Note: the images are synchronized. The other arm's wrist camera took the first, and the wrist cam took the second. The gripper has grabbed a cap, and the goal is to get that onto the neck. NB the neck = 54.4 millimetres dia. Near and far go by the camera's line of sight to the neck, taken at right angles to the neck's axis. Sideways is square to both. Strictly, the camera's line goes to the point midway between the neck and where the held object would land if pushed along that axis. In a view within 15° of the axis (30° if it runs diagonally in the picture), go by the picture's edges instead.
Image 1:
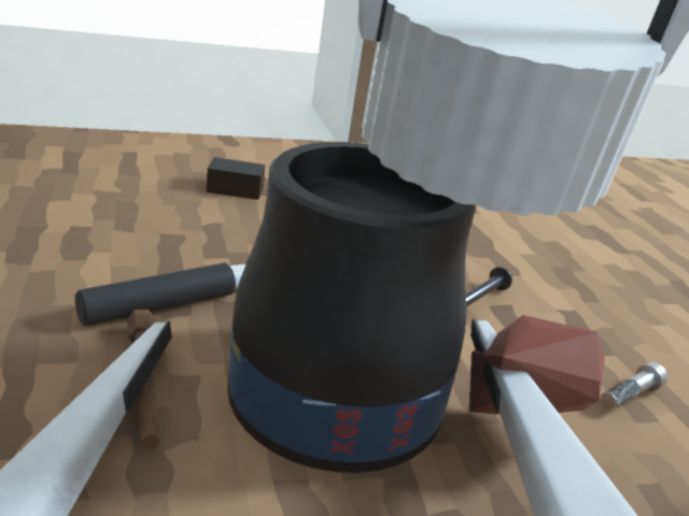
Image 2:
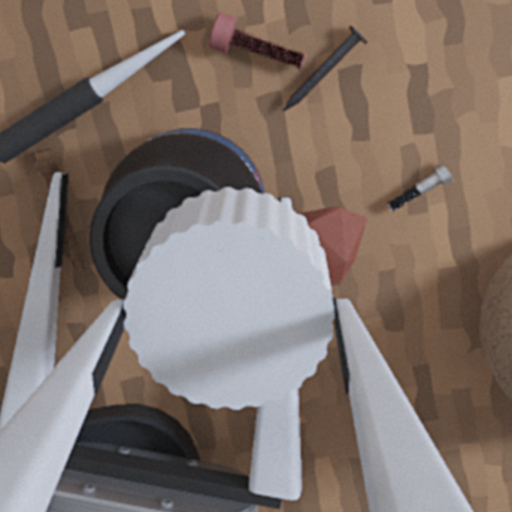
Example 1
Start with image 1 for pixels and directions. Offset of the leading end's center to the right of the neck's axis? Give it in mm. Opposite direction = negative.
25.3
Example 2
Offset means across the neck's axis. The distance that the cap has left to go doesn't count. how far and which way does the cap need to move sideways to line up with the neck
25.3 mm left
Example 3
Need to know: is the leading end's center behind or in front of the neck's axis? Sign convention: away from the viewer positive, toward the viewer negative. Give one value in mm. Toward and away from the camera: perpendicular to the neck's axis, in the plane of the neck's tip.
-1.1
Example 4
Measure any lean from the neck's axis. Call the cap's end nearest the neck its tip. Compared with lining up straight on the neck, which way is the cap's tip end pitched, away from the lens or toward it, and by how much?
Away from the lens, 6°
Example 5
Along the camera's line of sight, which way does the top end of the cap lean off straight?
Toward the camera
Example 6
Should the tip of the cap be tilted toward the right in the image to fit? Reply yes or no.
yes
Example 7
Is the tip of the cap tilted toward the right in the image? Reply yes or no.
no
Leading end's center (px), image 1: (483, 149)
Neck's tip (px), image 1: (374, 177)
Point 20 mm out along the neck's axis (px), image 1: (387, 101)
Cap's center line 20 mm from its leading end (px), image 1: (507, 69)
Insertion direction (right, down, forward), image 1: [-0.14, 0.87, 0.47]
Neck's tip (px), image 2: (166, 244)
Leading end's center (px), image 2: (234, 275)
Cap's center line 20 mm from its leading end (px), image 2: (231, 302)
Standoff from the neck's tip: 13.2 mm
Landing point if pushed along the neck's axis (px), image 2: (236, 264)
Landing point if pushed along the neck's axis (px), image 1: (471, 198)
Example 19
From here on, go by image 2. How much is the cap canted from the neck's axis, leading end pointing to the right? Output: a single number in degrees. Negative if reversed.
-2
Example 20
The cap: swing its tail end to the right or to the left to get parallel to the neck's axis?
Left
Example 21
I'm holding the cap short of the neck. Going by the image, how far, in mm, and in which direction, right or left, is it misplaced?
25.3 mm, right
